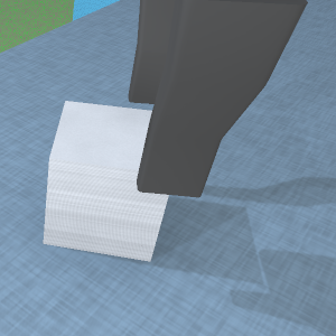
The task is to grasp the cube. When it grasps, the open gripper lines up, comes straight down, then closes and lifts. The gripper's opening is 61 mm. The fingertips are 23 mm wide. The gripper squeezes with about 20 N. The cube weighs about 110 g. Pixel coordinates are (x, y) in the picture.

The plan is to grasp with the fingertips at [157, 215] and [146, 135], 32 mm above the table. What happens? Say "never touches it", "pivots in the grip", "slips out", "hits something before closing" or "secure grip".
secure grip
